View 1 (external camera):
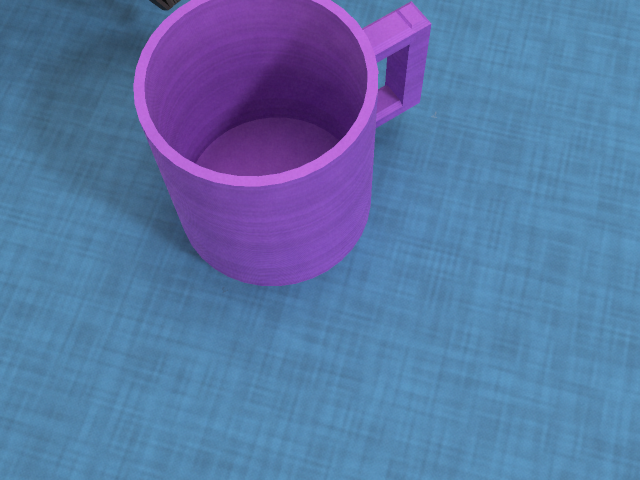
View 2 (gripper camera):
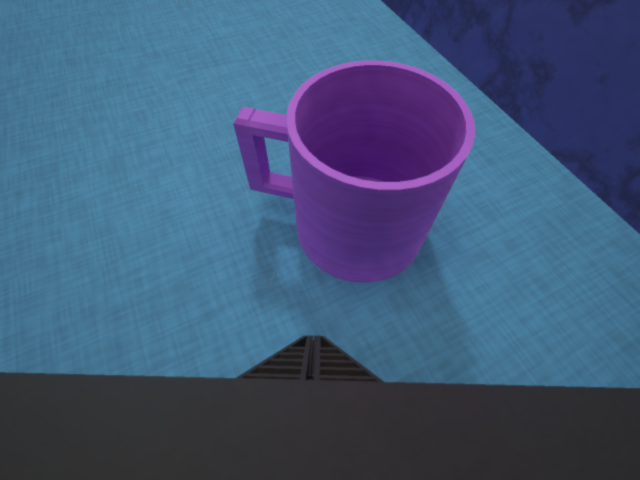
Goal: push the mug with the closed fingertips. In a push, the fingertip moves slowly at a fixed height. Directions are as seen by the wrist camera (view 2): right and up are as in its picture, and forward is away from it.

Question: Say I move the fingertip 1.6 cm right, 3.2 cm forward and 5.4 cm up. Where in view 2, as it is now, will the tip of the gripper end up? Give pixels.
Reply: (345, 220)

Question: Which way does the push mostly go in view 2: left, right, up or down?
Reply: up

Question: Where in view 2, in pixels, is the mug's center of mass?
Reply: (355, 186)

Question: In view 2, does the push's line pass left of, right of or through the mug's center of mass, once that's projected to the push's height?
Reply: Through it

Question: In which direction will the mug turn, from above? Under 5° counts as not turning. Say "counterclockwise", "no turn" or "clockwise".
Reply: no turn
